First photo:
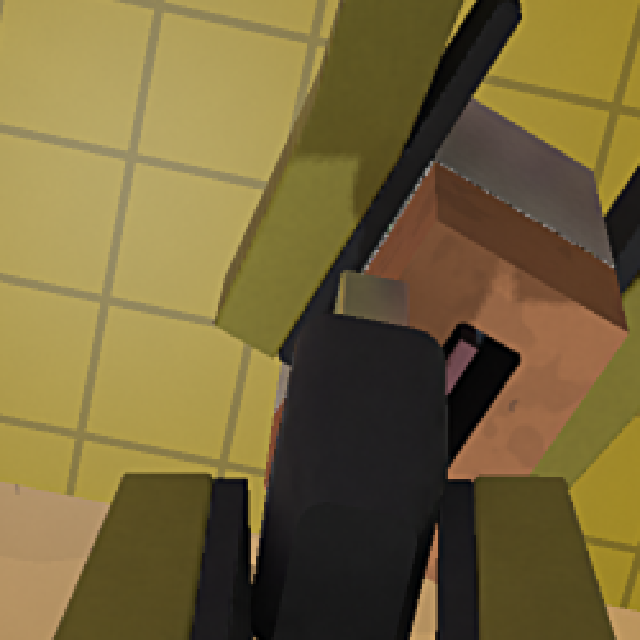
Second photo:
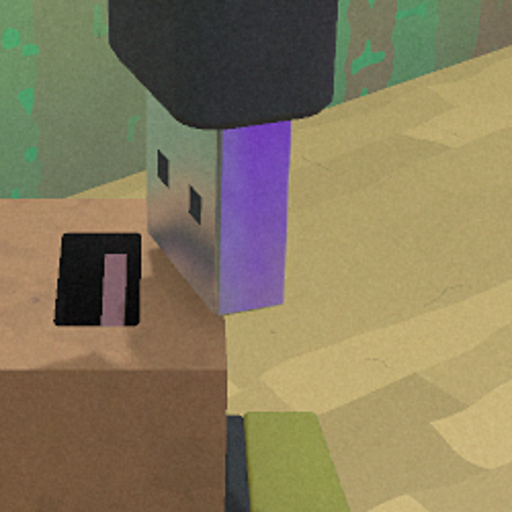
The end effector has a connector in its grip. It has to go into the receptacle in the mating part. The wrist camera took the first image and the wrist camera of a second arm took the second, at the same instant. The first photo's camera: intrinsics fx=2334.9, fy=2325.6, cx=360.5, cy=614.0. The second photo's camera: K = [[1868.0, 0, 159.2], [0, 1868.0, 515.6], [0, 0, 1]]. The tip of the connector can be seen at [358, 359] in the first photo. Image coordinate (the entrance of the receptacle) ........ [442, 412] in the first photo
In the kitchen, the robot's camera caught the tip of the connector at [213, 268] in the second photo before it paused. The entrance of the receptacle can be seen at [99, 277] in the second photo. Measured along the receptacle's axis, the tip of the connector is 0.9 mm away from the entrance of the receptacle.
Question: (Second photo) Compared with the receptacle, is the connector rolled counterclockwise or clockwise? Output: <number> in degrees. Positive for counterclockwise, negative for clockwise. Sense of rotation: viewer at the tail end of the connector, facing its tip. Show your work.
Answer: Across its tip, its midline runs from [178, 274] to [248, 263]
Matched to the receptacle, that would run from [176, 268] to [250, 268]
So it's rolled about 20° counterclockwise
Final answer: 20
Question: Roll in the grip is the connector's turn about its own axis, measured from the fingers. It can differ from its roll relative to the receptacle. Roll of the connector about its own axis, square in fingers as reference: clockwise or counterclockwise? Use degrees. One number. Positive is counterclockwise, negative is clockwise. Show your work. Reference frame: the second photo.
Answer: Across its tip, its midline runs from [178, 274] to [248, 263]
Square in the fingers, that would run from [181, 277] to [244, 260]
So it's rolled about 11° clockwise
Final answer: -11
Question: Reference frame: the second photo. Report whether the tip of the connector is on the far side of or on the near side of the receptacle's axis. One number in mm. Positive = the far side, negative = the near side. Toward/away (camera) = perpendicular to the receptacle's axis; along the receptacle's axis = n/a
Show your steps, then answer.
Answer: The second photo: tip at [213, 268], receptacle at [99, 277]
The first photo: tip at [358, 359], receptacle at [442, 412]
Let g be the gap along the axis, d the offset away from the second photo's camera, and s the offset to the right in the second photo
s ≈ 6.9 mm
In the second photo it looks 0.4 mm out along the axis: 0.89 g + 0.46 d - 0.02 s = 0.4
In the first photo it looks -3.6 mm out along the axis: 0.39 g + 0.77 d - 0.5 s = -3.6
Solving: g = 1.0 mm, d = -0.7 mm
Final answer: -0.7
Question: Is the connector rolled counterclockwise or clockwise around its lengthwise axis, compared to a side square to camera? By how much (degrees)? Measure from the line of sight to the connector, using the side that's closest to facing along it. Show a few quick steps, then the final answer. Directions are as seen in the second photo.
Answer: Across its tip, its midline runs from [178, 274] to [248, 263]
Square to the camera, that would run from [176, 268] to [250, 269]
So it's rolled about 22° counterclockwise
Final answer: 22° counterclockwise
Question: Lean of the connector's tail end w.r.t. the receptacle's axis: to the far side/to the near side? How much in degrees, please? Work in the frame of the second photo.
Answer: 0°
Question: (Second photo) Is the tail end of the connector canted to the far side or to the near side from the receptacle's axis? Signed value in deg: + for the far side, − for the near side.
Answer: 0
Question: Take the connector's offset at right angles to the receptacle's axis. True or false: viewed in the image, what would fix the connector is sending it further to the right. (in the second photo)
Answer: False
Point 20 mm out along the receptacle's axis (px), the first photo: [445, 542]
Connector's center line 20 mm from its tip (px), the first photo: [350, 484]
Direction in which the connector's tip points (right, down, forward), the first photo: [0.02, -0.47, 0.88]
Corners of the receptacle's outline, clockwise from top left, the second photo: [62, 232], [141, 232], [139, 327], [53, 327]
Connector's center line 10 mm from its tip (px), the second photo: [216, 111]
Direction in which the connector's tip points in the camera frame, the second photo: [0.00, 0.83, 0.56]
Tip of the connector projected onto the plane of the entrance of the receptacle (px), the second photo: [213, 282]
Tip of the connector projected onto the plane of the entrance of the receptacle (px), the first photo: [359, 354]
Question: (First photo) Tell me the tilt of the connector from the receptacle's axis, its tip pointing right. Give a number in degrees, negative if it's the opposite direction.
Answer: 0
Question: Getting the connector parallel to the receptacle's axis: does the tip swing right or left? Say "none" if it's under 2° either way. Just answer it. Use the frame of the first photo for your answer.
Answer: none
